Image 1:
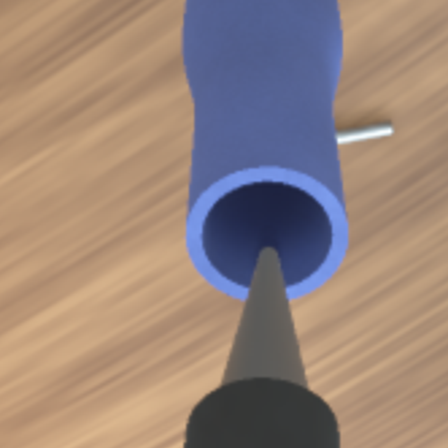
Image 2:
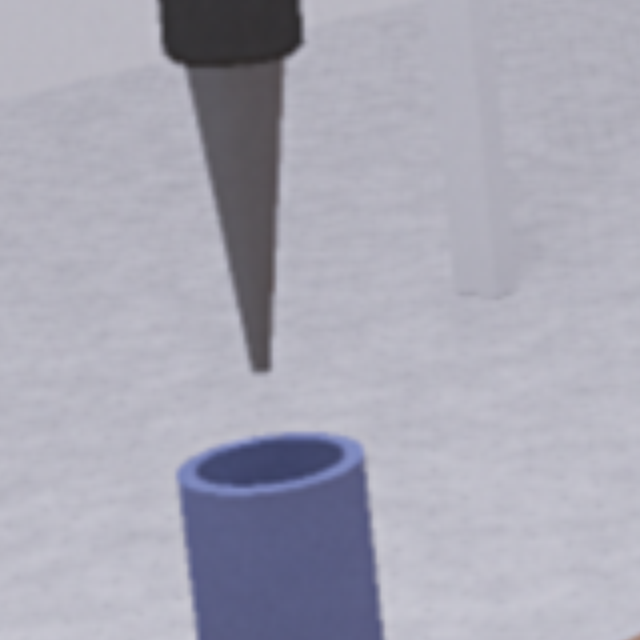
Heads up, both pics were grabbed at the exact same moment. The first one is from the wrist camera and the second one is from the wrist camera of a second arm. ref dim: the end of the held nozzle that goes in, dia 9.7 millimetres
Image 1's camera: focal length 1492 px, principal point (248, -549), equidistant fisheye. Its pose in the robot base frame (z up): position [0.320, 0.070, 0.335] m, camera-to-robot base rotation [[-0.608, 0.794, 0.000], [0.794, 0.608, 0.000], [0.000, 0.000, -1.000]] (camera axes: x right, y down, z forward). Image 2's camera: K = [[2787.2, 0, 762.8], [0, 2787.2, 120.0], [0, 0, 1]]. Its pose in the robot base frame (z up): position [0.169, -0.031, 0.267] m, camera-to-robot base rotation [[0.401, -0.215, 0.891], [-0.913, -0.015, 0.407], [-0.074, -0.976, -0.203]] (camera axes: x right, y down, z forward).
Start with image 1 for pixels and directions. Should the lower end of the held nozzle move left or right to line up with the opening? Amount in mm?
left, 0.1 mm
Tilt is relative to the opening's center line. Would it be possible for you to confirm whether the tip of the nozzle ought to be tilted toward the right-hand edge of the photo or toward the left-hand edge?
It ought to be tilted toward the left-hand edge.
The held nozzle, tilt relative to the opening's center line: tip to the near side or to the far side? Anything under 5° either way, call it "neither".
neither
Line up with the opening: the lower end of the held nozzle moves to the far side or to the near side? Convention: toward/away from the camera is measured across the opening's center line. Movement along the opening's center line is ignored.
far side
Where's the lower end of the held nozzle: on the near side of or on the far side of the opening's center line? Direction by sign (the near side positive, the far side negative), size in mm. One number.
3.6
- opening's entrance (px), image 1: (267, 236)
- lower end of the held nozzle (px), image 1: (268, 254)
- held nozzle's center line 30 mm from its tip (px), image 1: (262, 423)
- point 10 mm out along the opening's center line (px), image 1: (268, 281)
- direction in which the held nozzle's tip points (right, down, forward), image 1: [0.03, -0.02, 1.00]
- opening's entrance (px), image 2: (270, 461)
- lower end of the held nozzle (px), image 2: (261, 371)
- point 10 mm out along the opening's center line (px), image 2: (259, 365)
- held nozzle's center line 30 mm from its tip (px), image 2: (235, 67)
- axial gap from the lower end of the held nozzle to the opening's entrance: 10.3 mm
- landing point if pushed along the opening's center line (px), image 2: (273, 472)
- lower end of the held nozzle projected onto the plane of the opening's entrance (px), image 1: (267, 209)
